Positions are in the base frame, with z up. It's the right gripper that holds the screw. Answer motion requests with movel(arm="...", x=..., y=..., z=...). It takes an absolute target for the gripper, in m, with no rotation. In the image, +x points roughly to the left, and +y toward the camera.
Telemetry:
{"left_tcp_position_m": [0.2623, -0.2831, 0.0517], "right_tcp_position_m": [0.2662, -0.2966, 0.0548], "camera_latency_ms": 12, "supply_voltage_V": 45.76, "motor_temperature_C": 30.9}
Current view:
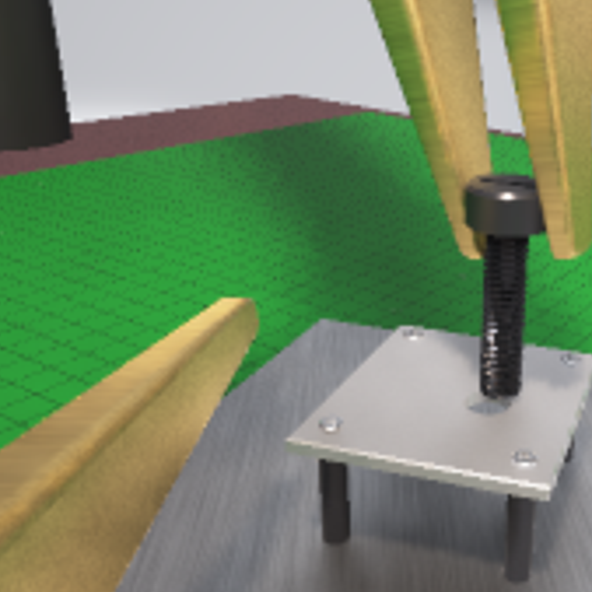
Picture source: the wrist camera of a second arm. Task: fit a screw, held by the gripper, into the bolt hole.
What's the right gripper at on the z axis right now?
0.0548 m
